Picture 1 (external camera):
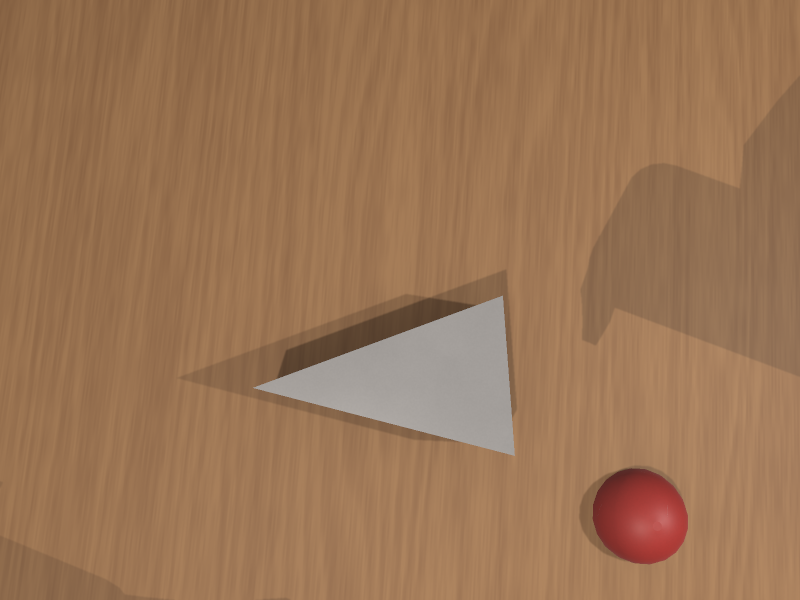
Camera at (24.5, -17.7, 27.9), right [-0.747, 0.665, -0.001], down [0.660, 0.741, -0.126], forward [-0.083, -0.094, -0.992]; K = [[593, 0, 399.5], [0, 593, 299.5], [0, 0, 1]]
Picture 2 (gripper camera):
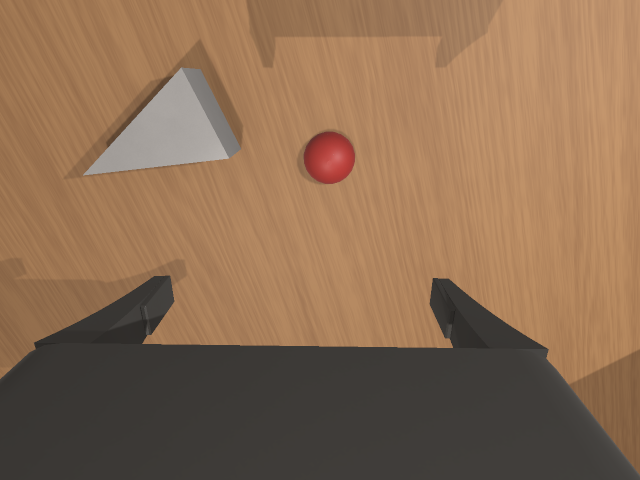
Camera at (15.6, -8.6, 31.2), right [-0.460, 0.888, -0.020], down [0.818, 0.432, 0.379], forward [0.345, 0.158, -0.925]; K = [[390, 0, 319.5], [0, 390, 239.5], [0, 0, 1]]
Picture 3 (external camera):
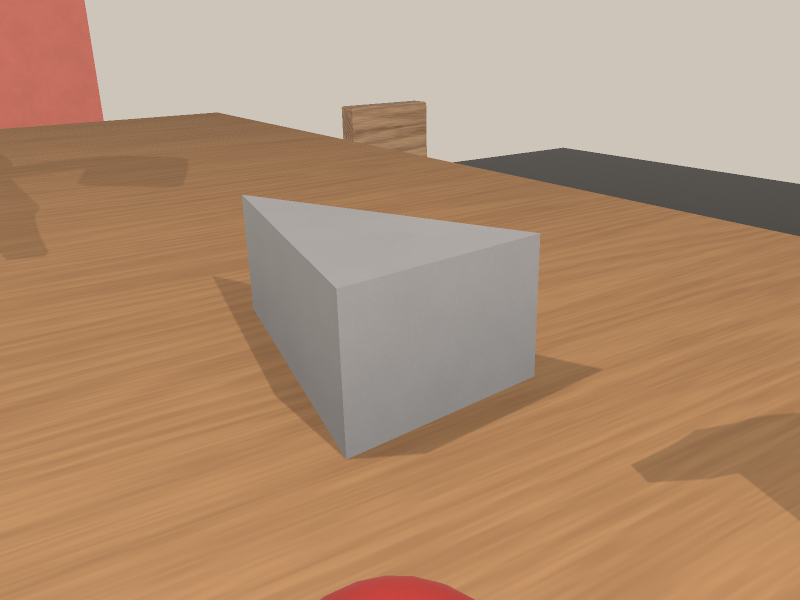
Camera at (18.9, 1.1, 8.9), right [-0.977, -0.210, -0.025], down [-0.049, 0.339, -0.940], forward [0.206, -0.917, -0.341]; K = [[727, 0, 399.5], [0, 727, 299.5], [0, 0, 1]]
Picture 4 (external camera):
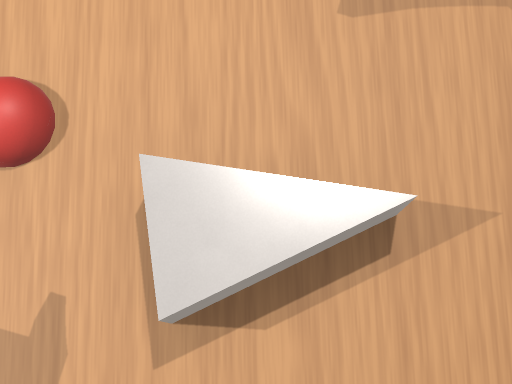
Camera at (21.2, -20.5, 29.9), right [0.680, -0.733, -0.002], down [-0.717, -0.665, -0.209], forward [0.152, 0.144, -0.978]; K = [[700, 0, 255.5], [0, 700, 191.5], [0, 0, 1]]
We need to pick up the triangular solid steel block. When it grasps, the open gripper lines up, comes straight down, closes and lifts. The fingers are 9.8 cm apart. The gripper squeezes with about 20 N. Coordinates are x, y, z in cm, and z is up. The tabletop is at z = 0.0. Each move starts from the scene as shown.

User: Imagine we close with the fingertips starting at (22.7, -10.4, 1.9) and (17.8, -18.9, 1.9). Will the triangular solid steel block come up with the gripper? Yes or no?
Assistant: No

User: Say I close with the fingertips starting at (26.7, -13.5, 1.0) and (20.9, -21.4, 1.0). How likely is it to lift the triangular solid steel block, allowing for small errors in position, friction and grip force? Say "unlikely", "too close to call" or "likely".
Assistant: likely
